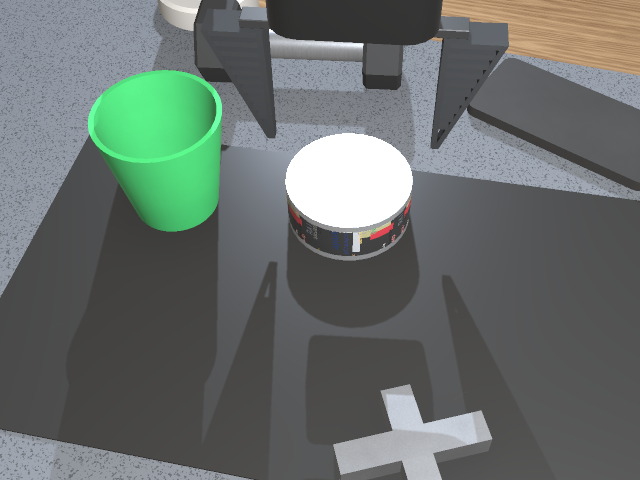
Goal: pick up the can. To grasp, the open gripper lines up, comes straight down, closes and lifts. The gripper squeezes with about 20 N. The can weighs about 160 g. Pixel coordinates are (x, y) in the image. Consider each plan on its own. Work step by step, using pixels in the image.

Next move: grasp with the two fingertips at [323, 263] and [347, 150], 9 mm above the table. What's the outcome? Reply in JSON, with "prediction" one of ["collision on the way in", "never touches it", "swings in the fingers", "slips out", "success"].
Way in: clear.
The fingers overlap it by 26 mm from their tips.
Width at the pads: 84 mm
Once gripped, the pads press on it head-on.
Weight: about 160 g
Center of mass: [348, 195], 9 mm horizontally from the middle of where it's gripped
The pads can hold that.
Answer: {"prediction": "success"}

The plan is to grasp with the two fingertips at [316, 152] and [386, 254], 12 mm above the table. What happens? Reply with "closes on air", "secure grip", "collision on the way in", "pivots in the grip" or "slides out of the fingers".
Way in: clear.
The fingers overlap it by 23 mm from their tips.
Width at the pads: 84 mm
Once gripped, the pads press on it head-on.
Weight: about 160 g
Center of mass: [348, 195], 1 mm horizontally from the middle of where it's gripped
The pads can hold that.
Answer: secure grip

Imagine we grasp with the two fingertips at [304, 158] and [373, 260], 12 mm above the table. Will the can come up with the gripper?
Way in: clear.
The fingers overlap it by 23 mm from their tips.
Width at the pads: 83 mm
Once gripped, the pads press on it about 5° from head-on.
Weight: about 160 g
Center of mass: [348, 195], 10 mm horizontally from the middle of where it's gripped
The pads can hold that.
Answer: Yes.

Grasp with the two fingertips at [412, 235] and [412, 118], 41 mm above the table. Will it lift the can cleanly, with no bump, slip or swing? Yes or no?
Way in: clear.
Between the pads: nothing. They close 6 mm short of it.
Answer: No

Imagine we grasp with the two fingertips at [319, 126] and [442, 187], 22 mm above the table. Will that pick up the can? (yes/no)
Way in: clear.
The fingers overlap it by 13 mm from their tips.
They only catch its edge, so the first finger pushes it aside.
Answer: no
